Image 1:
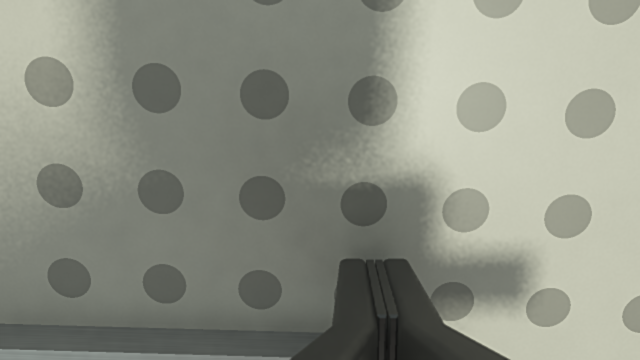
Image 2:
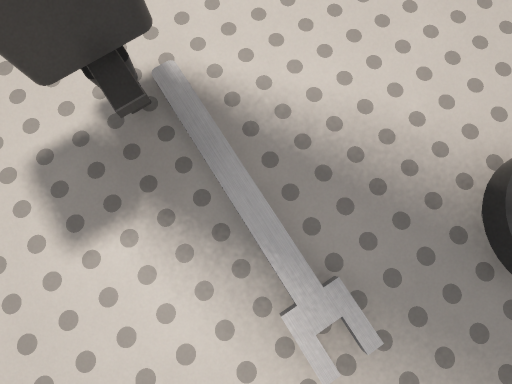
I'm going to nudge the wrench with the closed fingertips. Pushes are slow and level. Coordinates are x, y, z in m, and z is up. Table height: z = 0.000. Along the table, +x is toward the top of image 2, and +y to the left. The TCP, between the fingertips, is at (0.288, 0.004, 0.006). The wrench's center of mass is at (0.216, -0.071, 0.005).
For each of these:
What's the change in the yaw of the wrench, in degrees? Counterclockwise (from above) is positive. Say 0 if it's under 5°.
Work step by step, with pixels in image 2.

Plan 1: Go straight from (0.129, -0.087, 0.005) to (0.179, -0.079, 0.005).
Center of mass: (256, 213)
Path: (286, 379) to (270, 279)
Looking along the push, its line passes 0.002 m right of the center of mass.
That leaves almost no lever to turn it.
Answer: 0
